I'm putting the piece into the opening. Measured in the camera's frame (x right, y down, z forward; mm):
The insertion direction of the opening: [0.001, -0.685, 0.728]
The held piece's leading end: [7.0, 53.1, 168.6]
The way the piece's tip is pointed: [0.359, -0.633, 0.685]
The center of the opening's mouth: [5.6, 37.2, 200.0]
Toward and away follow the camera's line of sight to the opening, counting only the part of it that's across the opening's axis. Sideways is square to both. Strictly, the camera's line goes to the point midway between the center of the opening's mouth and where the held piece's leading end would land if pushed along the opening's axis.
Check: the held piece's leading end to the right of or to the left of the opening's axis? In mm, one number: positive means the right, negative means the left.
1.8
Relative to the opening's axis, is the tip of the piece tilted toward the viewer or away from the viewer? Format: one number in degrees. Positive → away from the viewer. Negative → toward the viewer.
1.4
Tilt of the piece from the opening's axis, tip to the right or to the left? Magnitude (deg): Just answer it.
Right, 21.0°
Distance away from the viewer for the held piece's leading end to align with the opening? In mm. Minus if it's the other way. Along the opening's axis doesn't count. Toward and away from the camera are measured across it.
9.8
